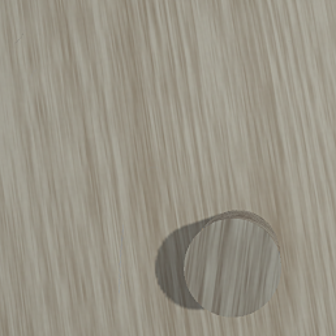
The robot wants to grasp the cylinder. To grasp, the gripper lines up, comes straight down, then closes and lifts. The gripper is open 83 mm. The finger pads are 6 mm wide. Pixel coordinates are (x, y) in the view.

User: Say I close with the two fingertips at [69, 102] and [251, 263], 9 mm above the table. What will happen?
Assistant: A finger hits the cylinder on the way in.
